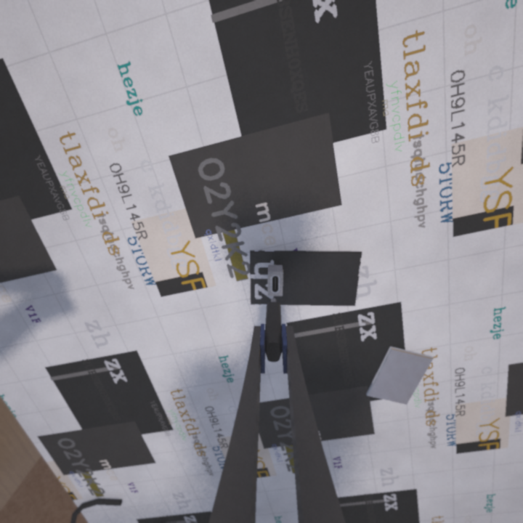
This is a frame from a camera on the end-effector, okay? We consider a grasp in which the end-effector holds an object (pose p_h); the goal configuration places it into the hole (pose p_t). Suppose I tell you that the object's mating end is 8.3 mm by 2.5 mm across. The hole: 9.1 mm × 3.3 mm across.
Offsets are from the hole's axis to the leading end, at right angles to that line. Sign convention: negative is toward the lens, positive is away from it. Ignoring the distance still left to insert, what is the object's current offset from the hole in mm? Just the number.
8

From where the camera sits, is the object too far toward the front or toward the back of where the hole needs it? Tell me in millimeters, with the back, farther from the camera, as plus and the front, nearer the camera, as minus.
+8 mm

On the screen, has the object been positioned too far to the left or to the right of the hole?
It has been positioned too far to the left.

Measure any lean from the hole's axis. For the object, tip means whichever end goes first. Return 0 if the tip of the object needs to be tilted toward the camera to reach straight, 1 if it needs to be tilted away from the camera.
0

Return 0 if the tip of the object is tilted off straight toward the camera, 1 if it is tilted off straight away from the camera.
1
